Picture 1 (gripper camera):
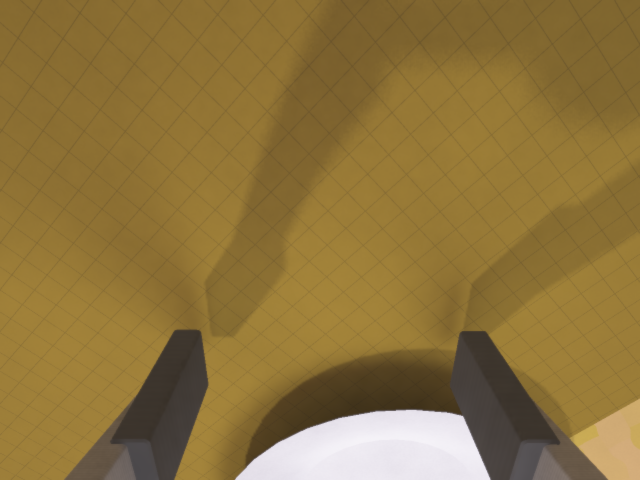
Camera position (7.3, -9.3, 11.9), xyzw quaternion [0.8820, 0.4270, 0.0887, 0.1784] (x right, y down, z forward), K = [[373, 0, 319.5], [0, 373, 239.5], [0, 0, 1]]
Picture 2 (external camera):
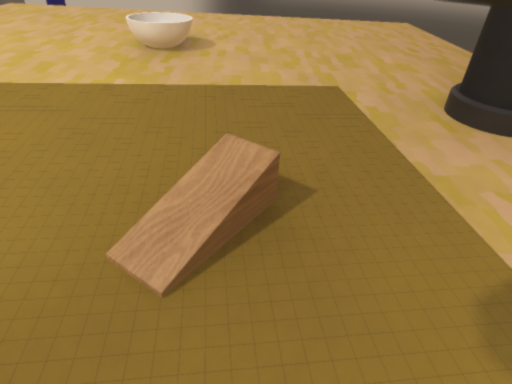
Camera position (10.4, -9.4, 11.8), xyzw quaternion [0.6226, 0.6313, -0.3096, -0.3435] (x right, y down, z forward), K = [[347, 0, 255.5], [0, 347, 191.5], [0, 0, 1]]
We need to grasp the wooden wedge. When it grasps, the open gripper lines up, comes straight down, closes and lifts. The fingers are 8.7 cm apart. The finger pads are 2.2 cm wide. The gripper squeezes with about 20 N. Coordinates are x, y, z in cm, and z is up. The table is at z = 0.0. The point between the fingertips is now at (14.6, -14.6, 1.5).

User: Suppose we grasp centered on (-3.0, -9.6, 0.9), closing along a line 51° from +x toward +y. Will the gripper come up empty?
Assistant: No.
